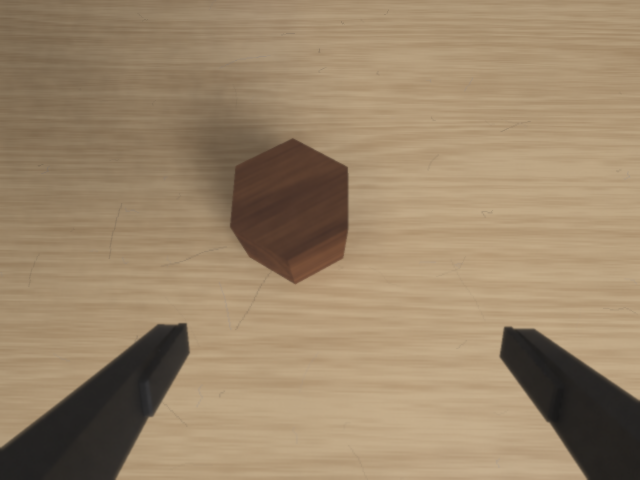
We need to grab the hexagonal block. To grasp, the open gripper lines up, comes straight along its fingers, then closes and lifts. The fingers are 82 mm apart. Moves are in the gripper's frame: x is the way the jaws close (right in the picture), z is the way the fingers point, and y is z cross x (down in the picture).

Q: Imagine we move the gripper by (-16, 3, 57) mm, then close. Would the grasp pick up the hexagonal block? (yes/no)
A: no
